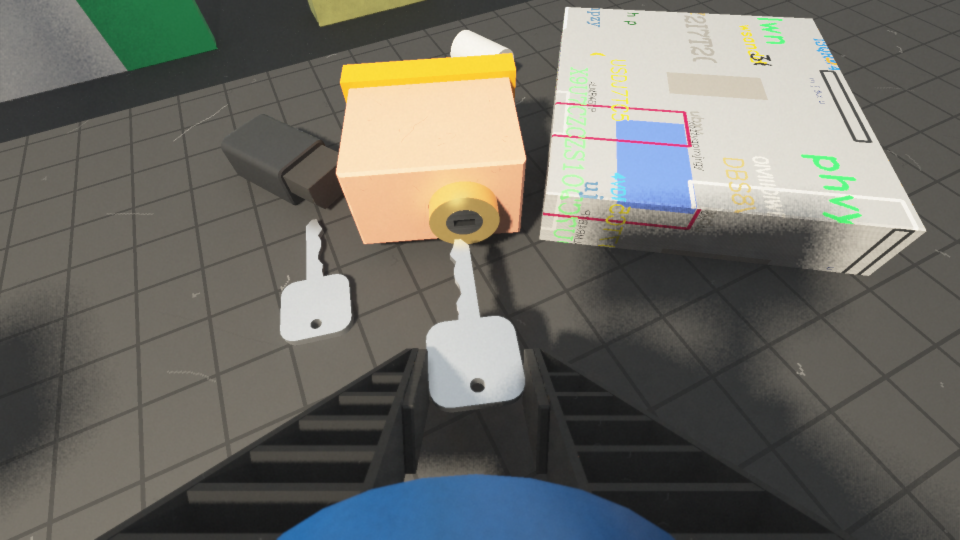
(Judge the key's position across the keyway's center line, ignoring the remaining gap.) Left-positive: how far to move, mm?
-2.7 mm

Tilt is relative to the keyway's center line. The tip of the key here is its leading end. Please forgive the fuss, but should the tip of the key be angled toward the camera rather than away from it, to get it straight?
Yes

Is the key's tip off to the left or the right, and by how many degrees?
The left, 3°

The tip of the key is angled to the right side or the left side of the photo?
It is angled to the left side.

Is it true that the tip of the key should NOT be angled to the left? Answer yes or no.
yes
